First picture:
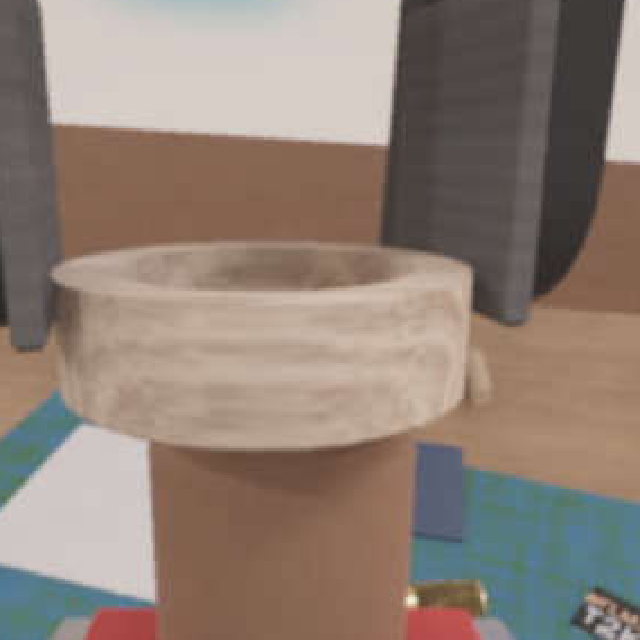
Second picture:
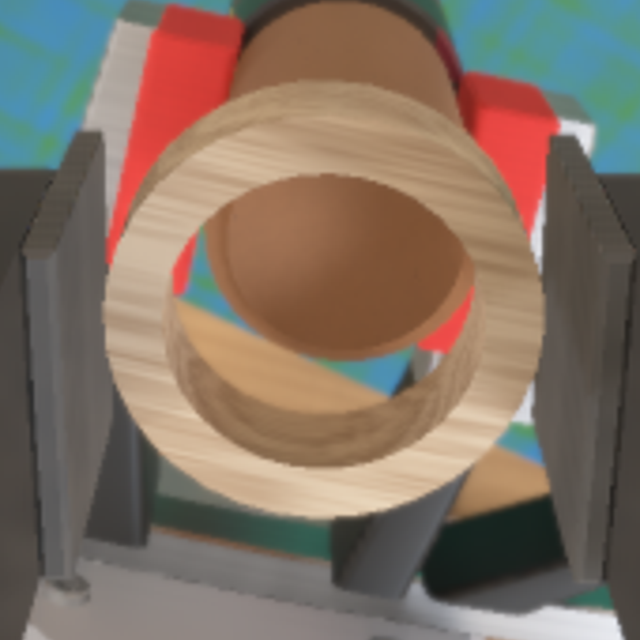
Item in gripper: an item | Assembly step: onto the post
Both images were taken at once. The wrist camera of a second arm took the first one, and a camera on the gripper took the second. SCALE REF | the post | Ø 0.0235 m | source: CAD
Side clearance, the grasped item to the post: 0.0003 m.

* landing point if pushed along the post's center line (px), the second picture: (323, 258)
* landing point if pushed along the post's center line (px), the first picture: (264, 425)
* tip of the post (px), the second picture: (346, 242)
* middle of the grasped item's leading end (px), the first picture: (263, 378)
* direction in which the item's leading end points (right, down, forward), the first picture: [0.00, 0.96, 0.29]
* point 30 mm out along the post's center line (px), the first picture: (281, 49)
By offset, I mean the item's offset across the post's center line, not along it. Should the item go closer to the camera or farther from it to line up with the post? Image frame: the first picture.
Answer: Farther
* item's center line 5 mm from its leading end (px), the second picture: (323, 303)
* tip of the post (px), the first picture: (281, 418)
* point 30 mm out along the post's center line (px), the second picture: (354, 408)
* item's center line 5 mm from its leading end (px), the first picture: (263, 320)
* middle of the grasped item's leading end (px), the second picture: (323, 278)
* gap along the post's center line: 4.2 mm
